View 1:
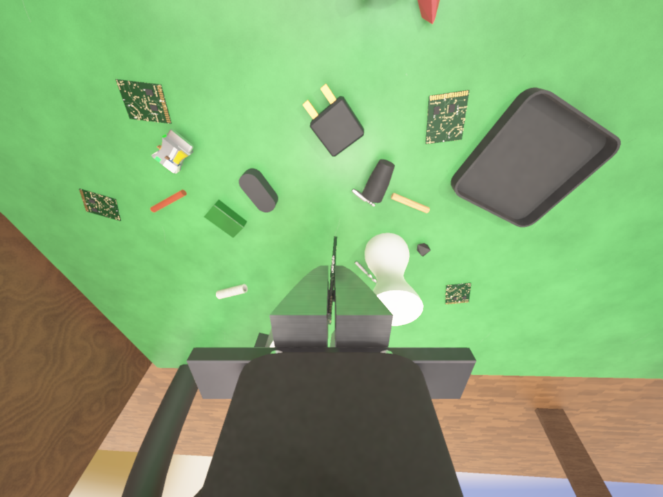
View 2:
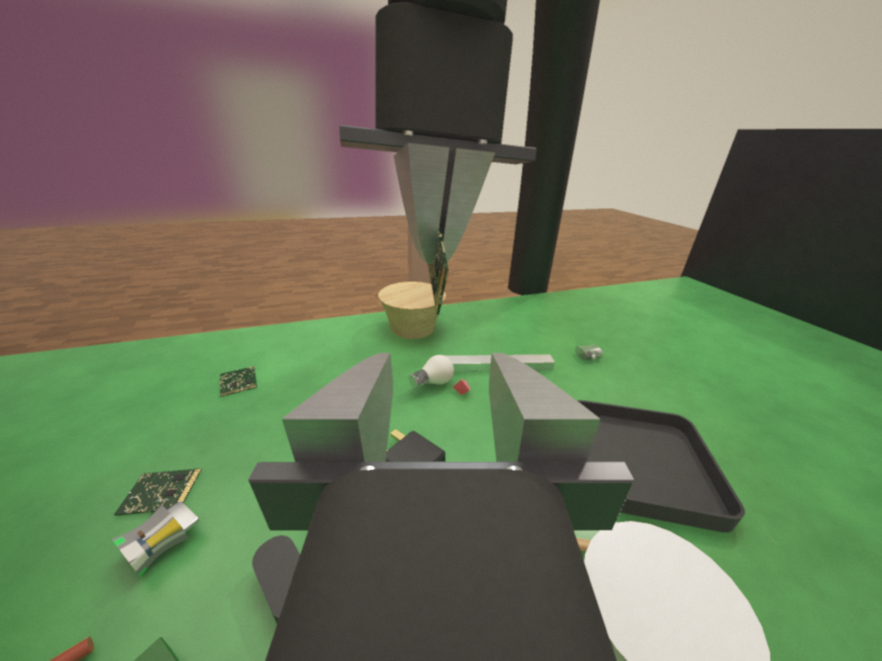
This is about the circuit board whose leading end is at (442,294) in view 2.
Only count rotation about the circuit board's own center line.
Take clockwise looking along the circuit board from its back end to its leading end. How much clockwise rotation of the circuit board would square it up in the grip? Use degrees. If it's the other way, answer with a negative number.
-4.6

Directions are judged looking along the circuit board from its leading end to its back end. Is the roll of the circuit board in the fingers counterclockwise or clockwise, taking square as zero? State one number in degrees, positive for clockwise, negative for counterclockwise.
-4.6

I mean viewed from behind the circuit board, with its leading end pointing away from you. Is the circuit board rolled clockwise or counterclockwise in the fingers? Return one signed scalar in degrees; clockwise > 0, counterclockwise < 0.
4.6

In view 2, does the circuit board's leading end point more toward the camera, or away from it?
Toward
